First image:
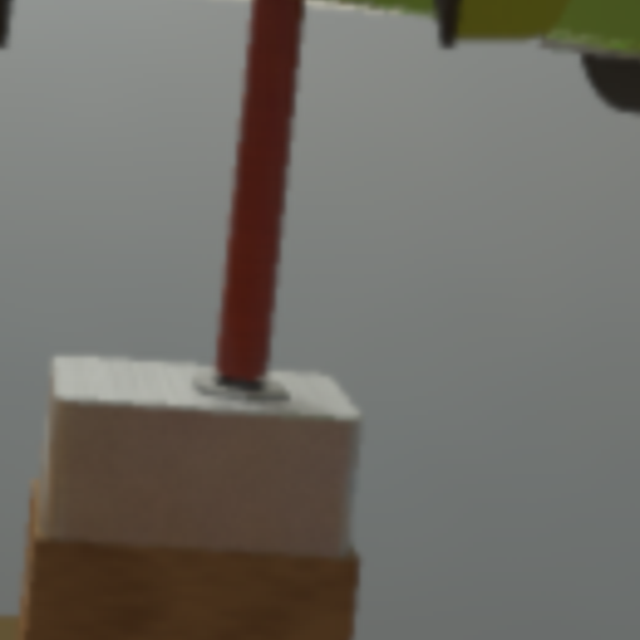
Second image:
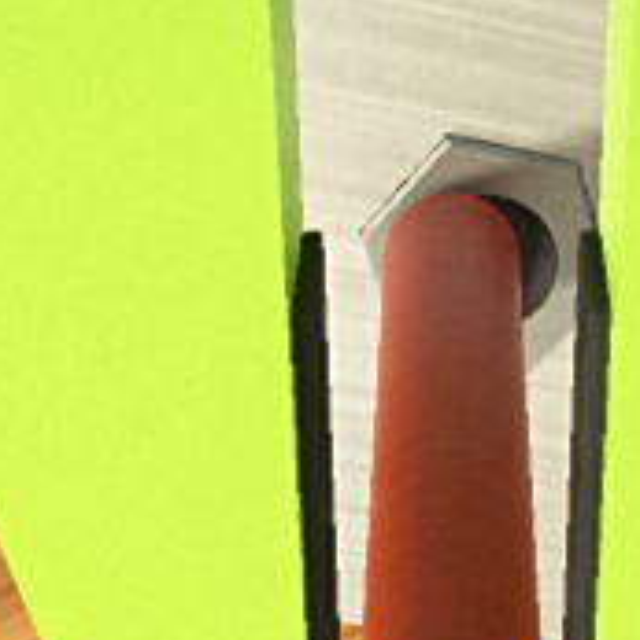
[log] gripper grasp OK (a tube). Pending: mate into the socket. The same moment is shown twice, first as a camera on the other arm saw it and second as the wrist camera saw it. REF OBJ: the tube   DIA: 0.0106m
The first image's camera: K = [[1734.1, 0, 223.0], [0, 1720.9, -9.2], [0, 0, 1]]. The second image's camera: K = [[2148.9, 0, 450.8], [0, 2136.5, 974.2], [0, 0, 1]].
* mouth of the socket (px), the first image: [240, 383]
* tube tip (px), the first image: [241, 373]
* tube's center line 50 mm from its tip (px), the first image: [266, 122]
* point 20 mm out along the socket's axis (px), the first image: [250, 281]
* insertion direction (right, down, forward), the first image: [-0.10, 0.99, -0.01]
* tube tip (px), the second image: [451, 258]
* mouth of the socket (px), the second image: [488, 264]
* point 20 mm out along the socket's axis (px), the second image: [491, 378]
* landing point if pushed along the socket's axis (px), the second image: [451, 252]
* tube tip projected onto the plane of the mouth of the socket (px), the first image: [240, 380]
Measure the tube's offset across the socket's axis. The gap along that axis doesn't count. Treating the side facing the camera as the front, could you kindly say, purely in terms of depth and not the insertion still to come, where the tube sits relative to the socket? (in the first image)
Behind it
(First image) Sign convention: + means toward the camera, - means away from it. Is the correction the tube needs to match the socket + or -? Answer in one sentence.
The correction is +.
